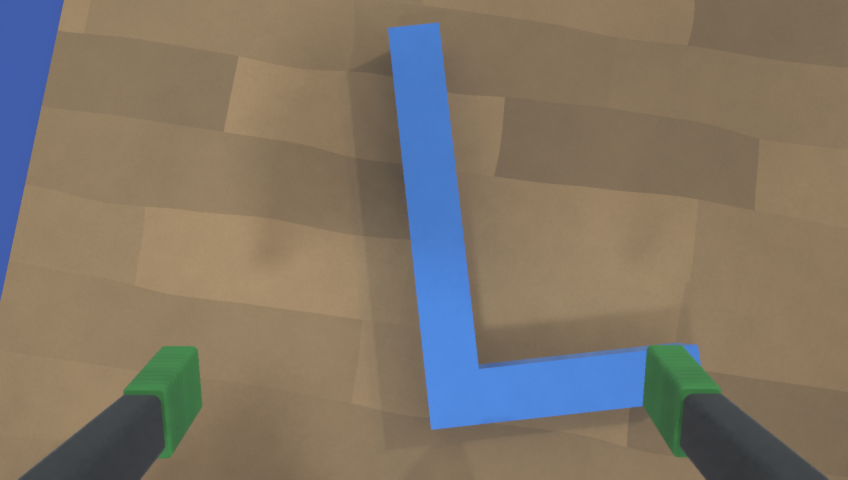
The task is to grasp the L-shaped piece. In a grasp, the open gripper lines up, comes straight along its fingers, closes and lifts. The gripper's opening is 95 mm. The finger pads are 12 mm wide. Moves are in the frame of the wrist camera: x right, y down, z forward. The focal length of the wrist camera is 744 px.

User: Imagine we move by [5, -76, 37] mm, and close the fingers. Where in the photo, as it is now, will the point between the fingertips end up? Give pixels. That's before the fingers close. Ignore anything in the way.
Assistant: [443, 63]

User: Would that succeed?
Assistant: No.

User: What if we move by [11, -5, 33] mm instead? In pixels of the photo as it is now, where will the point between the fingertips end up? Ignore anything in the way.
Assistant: [465, 336]

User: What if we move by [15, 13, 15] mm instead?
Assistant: [485, 420]

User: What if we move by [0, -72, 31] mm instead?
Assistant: [422, 75]

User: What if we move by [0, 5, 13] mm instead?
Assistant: [422, 388]

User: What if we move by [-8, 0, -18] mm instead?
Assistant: [382, 394]

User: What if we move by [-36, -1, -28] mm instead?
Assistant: [220, 400]

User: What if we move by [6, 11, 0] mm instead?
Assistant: [450, 426]

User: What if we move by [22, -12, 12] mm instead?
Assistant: [518, 314]
